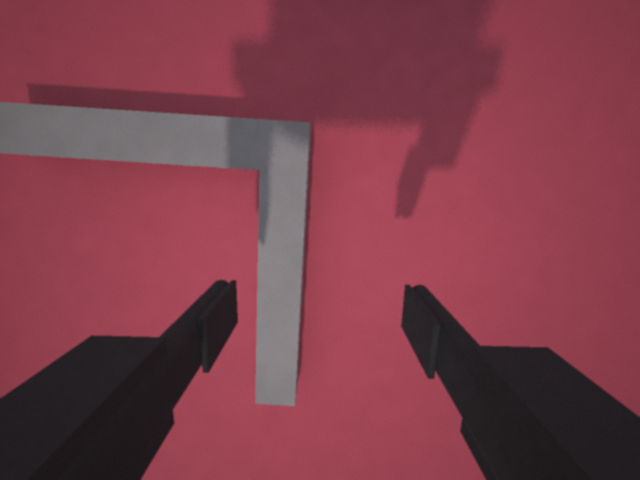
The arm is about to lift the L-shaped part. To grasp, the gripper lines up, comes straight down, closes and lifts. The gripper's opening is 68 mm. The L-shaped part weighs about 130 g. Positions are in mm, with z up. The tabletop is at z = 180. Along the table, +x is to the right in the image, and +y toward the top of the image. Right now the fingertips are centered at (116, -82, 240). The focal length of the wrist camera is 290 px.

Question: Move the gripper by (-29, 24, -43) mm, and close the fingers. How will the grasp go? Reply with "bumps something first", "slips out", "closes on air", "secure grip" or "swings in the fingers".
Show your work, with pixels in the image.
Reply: Open fingertips: (205, 225) and (330, 228)
Their height above the table: 17 mm
Way in: clear.
The fingers overlap it by 4 mm from their tips.
Width at the pads: 24 mm
Once gripped, the pads press on it head-on.
Weight: about 130 g
Center of mass: (222, 216), 34 mm horizontally from the middle of where it's gripped
The pads can hold that.
Answer: secure grip

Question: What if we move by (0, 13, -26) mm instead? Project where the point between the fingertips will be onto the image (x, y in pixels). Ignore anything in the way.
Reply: (320, 256)

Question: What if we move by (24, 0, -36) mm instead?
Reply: (365, 274)

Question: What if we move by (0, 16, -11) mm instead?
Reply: (320, 258)

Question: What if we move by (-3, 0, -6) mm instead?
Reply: (313, 297)
